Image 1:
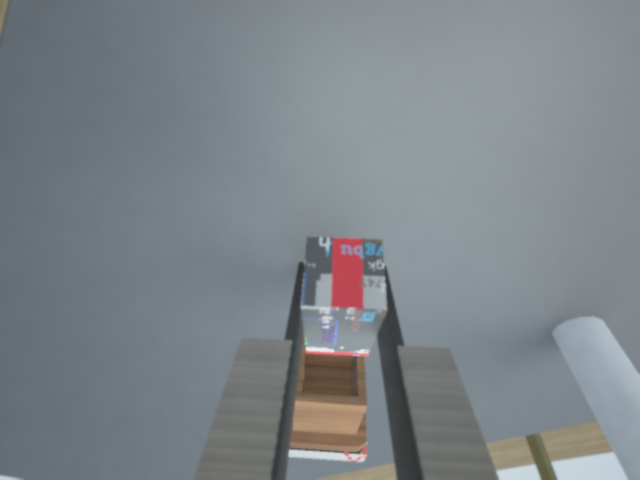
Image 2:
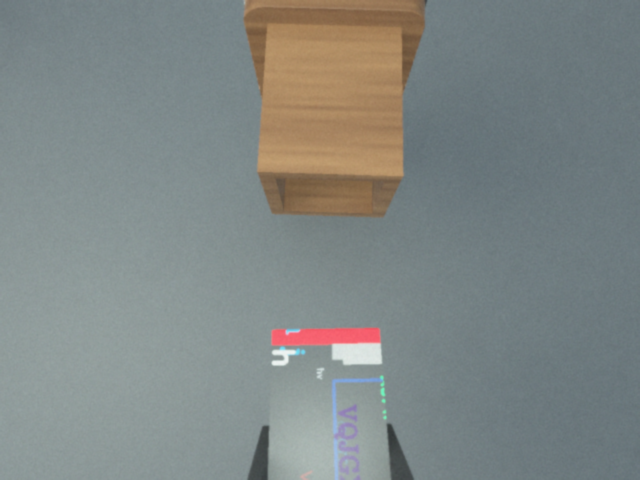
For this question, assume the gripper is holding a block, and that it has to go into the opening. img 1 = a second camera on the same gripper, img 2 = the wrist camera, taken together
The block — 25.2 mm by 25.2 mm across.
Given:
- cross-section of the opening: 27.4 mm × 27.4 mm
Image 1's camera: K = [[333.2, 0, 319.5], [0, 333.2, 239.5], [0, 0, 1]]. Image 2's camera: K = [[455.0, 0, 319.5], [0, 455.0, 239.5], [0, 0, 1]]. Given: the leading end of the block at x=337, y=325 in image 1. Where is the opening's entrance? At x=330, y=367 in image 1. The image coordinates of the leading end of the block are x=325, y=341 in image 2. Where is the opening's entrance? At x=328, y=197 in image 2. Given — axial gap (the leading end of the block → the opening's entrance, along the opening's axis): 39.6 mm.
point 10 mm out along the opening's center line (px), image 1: x=332, y=358
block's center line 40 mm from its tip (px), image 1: x=342, y=283
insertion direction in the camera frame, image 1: [-0.06, 0.73, 0.68]
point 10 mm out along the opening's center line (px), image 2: x=327, y=232
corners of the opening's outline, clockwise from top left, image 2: x=275, y=178, x=384, y=181, x=372, y=213, x=283, y=210
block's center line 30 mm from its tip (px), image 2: x=328, y=470
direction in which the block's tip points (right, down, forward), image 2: [-0.02, -0.89, 0.45]
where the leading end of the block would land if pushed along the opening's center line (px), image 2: x=329, y=197
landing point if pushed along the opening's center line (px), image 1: x=330, y=367
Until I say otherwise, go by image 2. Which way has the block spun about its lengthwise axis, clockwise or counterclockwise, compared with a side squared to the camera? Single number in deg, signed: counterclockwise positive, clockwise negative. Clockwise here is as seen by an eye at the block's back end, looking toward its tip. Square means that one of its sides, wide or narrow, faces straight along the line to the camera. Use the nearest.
-1.0
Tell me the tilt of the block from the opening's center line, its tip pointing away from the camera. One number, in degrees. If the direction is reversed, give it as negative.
+13.1
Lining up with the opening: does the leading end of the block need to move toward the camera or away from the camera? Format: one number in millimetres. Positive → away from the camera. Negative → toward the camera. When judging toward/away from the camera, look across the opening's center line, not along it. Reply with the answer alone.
-0.1
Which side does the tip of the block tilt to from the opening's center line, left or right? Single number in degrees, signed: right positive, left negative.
-3.0
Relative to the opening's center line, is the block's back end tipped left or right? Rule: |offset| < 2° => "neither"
right
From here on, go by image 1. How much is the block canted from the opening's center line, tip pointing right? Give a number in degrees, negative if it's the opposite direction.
+1.0
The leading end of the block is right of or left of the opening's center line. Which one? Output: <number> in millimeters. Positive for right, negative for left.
-0.2
